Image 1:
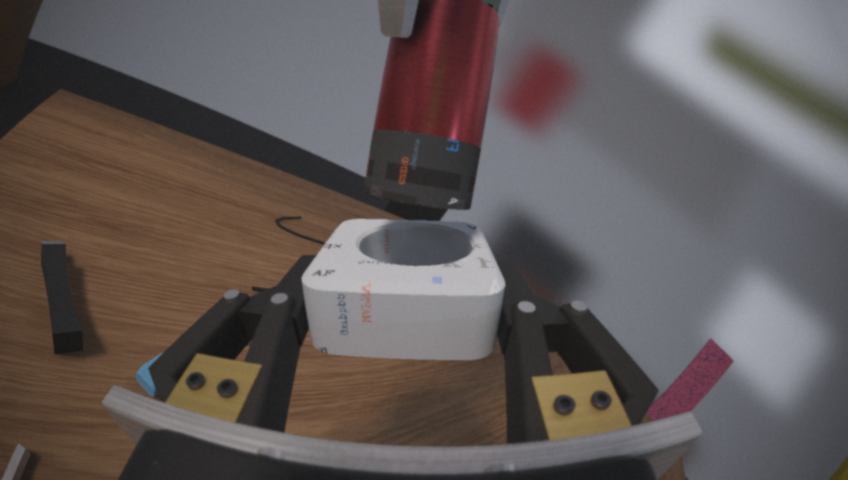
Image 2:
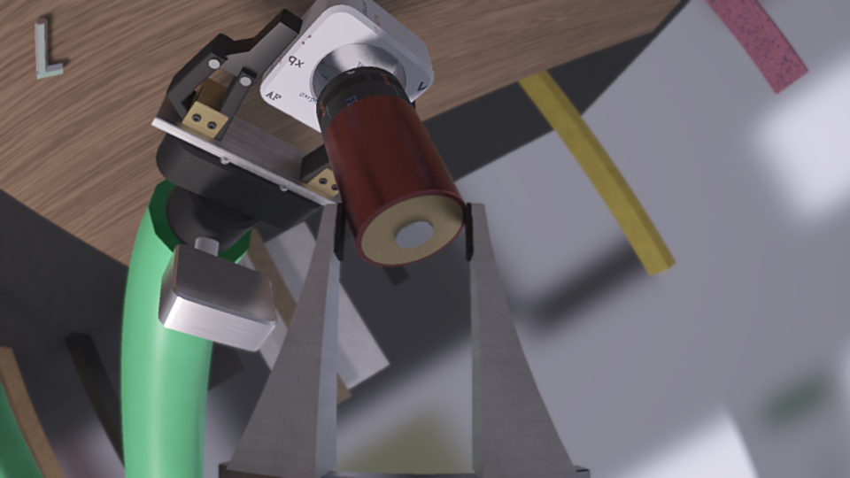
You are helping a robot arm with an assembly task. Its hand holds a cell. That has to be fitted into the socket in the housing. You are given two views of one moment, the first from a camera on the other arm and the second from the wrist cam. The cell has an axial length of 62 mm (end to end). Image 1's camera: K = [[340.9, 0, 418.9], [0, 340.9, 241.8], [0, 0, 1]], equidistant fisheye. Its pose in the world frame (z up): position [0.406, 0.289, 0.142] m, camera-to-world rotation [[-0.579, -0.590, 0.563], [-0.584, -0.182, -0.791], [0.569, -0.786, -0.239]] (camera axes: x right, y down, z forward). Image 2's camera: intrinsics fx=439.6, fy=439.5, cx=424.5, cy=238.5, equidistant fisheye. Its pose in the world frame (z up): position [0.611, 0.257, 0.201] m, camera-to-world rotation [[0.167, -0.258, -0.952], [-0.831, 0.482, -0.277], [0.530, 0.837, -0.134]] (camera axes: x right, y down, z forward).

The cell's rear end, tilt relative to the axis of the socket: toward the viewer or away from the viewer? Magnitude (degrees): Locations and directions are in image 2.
Toward, 1°
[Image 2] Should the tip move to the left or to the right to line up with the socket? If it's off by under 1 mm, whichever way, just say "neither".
neither
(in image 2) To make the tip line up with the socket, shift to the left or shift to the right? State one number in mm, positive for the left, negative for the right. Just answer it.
0.5
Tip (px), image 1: [417, 200]
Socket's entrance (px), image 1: [415, 240]
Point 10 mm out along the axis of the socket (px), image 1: [416, 210]
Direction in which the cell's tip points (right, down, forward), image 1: [-0.16, 0.97, 0.21]
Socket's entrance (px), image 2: [358, 84]
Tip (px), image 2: [360, 104]
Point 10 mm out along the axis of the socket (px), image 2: [358, 99]
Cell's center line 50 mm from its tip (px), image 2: [401, 203]
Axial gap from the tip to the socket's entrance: 13.1 mm
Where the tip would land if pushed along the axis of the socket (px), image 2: [359, 83]
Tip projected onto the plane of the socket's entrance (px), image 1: [416, 240]
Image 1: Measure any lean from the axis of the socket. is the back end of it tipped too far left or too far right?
right
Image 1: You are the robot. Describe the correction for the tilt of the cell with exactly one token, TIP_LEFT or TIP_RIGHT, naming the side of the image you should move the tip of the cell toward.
TIP_RIGHT
